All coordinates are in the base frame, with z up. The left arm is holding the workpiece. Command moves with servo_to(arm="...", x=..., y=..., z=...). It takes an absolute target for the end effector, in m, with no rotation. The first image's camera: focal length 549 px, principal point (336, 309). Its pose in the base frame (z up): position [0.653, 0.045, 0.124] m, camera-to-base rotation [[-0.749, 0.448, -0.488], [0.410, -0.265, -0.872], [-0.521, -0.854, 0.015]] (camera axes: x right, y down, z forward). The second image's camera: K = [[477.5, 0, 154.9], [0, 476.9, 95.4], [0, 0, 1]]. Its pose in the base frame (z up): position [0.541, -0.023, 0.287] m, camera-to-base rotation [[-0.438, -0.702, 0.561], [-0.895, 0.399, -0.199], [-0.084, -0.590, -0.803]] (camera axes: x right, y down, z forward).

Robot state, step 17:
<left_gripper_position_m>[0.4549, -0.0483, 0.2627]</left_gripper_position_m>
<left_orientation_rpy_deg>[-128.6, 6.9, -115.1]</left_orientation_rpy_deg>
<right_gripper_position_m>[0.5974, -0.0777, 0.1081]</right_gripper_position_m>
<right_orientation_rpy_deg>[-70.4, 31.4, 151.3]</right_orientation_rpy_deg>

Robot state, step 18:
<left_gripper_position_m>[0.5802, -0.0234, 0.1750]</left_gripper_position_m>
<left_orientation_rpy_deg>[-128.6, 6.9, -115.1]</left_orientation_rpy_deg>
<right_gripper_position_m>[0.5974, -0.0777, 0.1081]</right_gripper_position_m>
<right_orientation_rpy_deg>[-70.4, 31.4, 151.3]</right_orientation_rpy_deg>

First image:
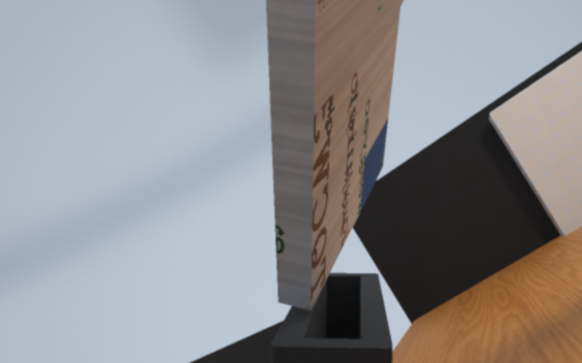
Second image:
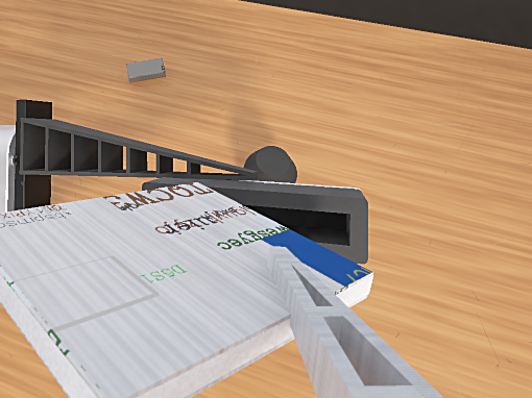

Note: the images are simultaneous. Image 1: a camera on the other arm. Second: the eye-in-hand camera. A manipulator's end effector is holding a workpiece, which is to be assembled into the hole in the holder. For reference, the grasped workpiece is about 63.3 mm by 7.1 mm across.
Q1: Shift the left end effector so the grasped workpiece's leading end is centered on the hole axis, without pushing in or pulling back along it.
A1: servo_to(arm="left", x=0.5858, y=-0.0155, z=0.1729)
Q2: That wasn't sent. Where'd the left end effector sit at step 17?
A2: [0.4549, -0.0483, 0.2627]
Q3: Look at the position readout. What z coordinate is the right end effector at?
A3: 0.1081 m
